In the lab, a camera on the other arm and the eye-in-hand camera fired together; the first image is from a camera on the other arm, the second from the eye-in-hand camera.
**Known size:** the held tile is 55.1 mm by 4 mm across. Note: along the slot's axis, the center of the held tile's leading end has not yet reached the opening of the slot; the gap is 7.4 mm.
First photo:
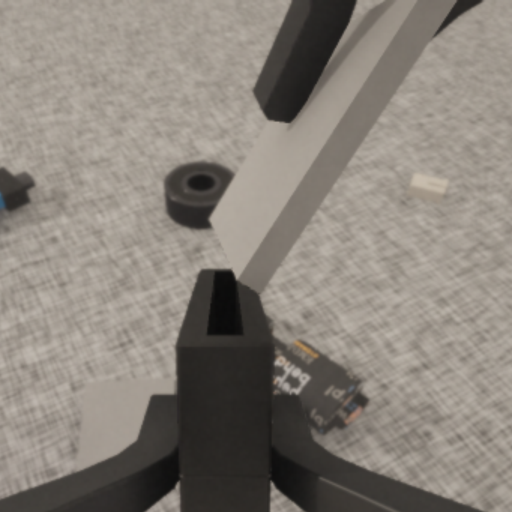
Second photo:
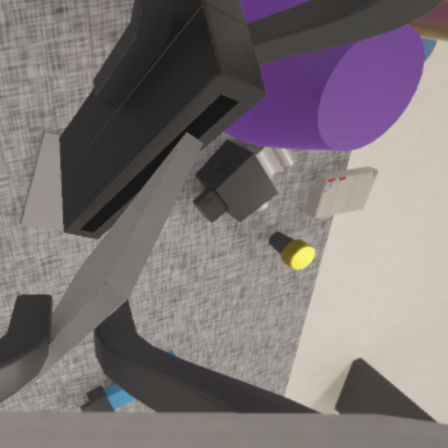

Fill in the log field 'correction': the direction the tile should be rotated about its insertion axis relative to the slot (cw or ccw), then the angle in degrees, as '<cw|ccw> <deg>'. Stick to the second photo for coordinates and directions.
cw 7
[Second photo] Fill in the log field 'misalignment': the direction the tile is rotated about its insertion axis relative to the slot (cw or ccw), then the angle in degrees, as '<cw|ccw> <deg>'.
ccw 7
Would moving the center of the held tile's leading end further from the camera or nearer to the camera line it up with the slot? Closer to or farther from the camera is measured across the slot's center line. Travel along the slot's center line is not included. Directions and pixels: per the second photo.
nearer
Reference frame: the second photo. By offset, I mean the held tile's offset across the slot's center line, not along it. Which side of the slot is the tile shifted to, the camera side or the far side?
The far side, 4.7 mm.
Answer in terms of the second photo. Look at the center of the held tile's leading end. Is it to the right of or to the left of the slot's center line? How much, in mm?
4.5 mm left
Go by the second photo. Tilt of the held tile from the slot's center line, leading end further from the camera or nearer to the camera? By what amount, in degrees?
23° further
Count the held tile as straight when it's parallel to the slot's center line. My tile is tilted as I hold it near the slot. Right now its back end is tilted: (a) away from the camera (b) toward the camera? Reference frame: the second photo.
b
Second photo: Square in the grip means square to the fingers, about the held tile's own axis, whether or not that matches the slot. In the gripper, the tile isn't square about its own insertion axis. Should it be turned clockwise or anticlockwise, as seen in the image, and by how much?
anticlockwise, 24°
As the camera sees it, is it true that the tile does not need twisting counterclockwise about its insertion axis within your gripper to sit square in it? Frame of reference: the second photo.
No
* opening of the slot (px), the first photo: (225, 293)
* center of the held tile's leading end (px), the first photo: (227, 247)
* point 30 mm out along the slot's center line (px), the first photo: (225, 108)
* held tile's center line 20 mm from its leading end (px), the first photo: (289, 149)
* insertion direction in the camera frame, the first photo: [0.00, 0.95, 0.31]
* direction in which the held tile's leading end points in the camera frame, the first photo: [-0.53, 0.79, 0.29]
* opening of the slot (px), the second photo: (142, 179)
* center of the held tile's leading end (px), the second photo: (128, 218)
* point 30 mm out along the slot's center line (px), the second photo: (158, 295)
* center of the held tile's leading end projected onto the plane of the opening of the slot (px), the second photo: (126, 192)
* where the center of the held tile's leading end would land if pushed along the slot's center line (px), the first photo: (227, 287)
